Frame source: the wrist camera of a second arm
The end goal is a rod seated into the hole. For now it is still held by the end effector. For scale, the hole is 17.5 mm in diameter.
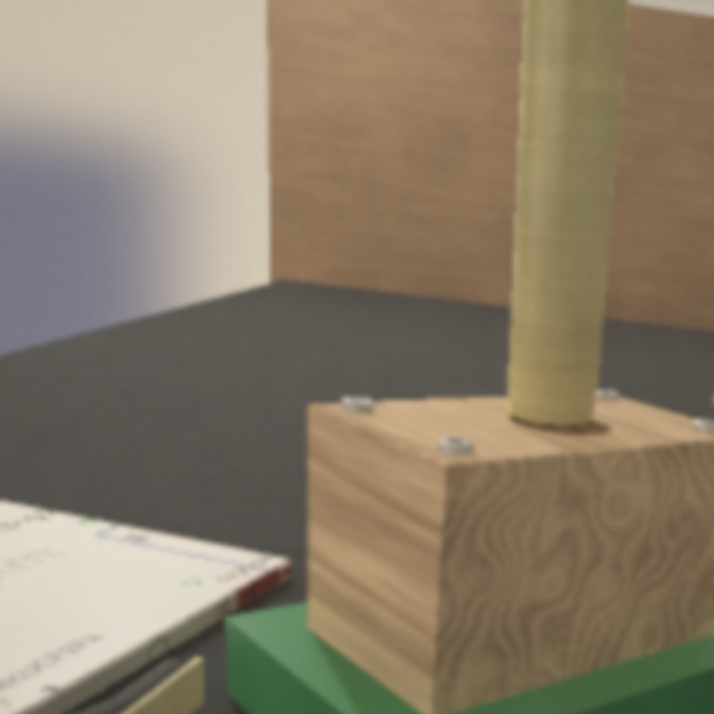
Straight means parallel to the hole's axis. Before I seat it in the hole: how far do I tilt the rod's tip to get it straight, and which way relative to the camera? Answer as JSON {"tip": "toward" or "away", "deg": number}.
{"tip": "toward", "deg": 4}
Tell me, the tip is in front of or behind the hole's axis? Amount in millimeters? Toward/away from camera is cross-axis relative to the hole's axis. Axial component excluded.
Unclear from this view: probably between 3 mm in front and 8 mm behind. A closer look or another angle would help.
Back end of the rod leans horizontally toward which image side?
Left
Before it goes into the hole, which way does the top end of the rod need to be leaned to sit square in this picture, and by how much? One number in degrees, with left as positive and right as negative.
-2°
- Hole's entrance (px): (561, 423)
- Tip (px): (551, 411)
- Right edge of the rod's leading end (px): (594, 415)
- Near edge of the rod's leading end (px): (550, 423)
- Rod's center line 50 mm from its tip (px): (573, 62)
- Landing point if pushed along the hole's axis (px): (550, 423)
